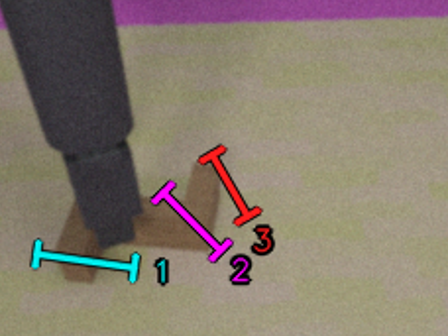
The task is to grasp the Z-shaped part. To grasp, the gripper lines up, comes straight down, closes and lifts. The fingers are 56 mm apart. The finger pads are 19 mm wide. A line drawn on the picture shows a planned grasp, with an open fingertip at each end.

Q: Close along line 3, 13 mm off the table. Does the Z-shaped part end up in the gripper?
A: No.
